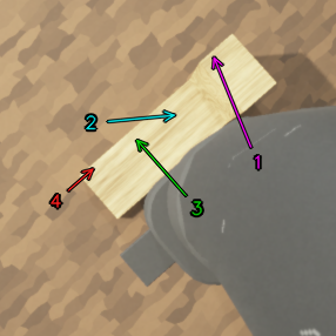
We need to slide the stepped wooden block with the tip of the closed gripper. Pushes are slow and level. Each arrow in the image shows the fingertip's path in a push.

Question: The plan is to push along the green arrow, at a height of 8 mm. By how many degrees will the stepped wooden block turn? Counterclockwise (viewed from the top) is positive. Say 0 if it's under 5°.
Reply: -34
